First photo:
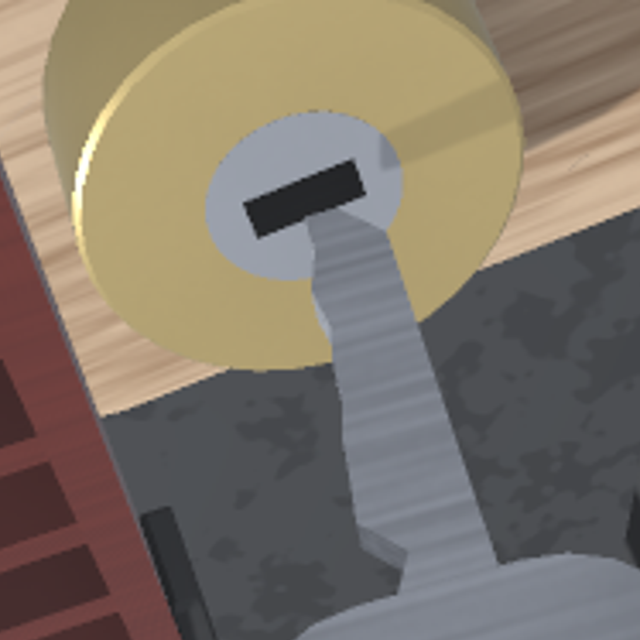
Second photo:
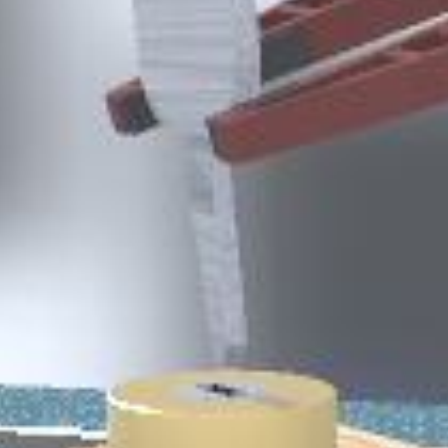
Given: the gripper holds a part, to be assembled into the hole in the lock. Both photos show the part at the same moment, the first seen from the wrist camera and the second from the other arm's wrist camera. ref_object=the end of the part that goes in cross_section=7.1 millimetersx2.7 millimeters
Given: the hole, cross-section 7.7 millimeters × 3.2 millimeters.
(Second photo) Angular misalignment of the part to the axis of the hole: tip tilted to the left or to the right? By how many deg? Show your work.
Tip at [227, 363]
30 mm back along its center line: [203, 128]
If it were straight, that would be at [224, 126]
The difference has a component of 20.5 px to the left
At about 8.01 px/mm, that's 20.5 / 8.01 = 2.6 mm
Its rear end leans asin(2.6 / 30) = 5° that way, so its tip points to the right
So: 5° right
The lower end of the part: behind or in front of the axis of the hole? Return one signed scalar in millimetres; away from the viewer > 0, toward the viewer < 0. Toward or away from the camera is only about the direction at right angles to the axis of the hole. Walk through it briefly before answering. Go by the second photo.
The second photo: tip at [227, 363], hole at [222, 390]
The first photo: tip at [324, 227], hole at [304, 198]
Let g be the gap along the axis, d the offset away from the second photo's camera, and s the offset to the right in the second photo
s ≈ 0.7 mm
In the second photo it looks 3.5 mm out along the axis: 0.98 g + 0.19 d = 3.5
In the first photo it looks 0.5 mm across the axis (right is positive): -0.85 d + 0.53 s = 0.5
Solving: g = 3.6 mm, d = -0.2 mm
So: -0.2
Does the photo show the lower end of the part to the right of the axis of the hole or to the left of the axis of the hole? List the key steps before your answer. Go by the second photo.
Tip at [227, 363], hole at [222, 390]
Gap along the axis ≈ 3.6 mm
Pushed straight in, it lands at [227, 390]
Its miss has a component of 5.1 px to the right
Scale that way ≈ 7.72 px/mm
Offset = 5.1 / 7.72 = 0.7 mm
So: right
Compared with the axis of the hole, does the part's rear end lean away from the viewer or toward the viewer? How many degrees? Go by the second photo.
1° toward
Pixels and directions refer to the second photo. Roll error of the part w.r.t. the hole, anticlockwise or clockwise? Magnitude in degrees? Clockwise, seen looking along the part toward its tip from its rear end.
7° clockwise
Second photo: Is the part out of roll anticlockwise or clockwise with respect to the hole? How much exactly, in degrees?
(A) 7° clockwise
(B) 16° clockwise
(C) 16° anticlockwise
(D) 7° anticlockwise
A
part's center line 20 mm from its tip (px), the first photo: [401, 472]
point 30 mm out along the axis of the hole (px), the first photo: [426, 540]
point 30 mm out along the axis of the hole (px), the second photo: [219, 155]
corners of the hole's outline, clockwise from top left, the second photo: [195, 387], [216, 384], [249, 393], [228, 396]
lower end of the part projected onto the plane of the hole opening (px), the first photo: [310, 190]
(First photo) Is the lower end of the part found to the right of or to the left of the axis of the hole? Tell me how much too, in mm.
0.5 mm right
